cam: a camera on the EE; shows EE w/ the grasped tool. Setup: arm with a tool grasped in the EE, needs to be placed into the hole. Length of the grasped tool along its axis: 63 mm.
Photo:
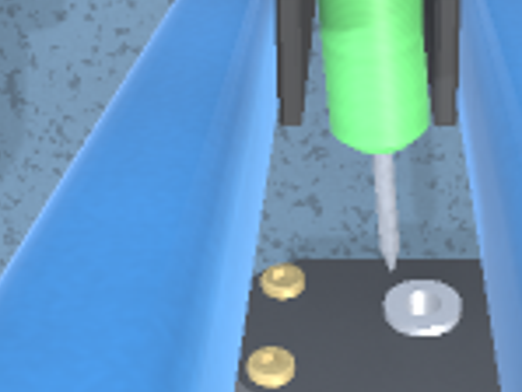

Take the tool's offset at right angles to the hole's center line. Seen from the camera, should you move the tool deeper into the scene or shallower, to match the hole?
Shallower

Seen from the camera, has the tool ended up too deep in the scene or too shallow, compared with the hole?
Too deep

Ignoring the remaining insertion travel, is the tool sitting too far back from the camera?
Yes.

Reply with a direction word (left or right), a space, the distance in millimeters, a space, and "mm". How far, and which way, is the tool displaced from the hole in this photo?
left 4 mm

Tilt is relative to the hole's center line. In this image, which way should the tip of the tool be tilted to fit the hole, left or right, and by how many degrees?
Left, 4 degrees
